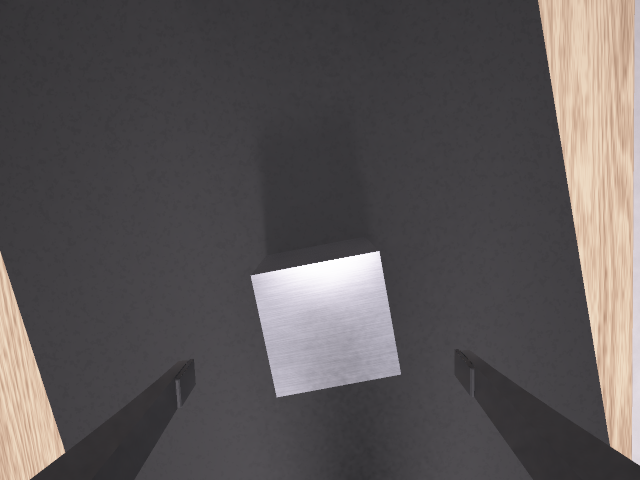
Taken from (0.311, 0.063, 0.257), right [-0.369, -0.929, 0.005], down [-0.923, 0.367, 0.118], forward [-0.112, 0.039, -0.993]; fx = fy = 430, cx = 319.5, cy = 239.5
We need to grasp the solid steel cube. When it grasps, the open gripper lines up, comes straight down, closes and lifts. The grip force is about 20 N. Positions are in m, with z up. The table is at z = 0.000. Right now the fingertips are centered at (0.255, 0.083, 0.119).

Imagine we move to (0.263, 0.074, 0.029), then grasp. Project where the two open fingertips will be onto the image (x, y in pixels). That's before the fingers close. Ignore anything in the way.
(252, 282) and (413, 276)

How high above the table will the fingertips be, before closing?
0.029 m

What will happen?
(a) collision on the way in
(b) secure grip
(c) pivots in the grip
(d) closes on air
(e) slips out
c

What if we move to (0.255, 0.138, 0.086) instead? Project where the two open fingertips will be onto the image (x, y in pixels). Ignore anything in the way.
(96, 385) and (304, 377)

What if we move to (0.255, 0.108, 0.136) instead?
(102, 425) and (393, 414)
